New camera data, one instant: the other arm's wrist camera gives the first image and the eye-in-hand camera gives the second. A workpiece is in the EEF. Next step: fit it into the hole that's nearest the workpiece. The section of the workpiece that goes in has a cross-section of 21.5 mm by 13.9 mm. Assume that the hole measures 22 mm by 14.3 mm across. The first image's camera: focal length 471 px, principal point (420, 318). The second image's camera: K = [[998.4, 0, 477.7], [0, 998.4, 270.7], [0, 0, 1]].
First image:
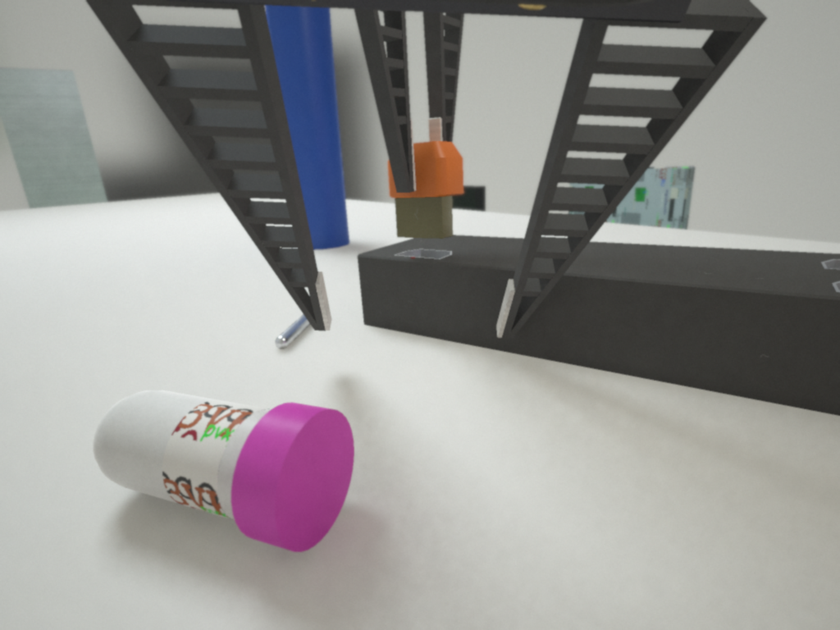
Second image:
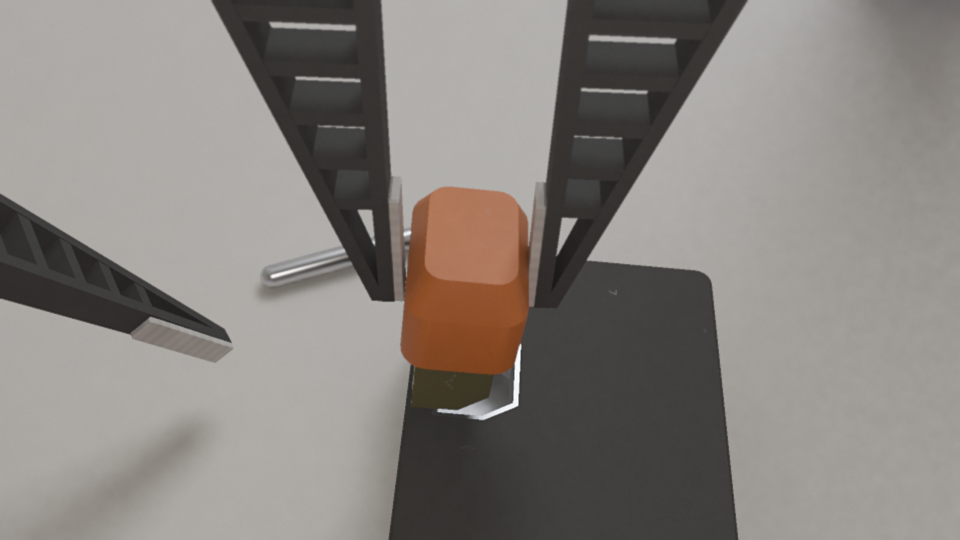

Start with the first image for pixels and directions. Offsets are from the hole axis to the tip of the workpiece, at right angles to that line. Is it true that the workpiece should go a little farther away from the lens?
Yes

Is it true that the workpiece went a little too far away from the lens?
No

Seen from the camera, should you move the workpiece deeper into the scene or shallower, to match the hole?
Deeper

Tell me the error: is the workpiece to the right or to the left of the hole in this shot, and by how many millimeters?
To the right, 1 millimeter

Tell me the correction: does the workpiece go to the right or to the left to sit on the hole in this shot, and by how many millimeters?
To the left, 1 millimeter

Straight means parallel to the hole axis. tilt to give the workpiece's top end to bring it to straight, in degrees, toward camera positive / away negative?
+2.9°
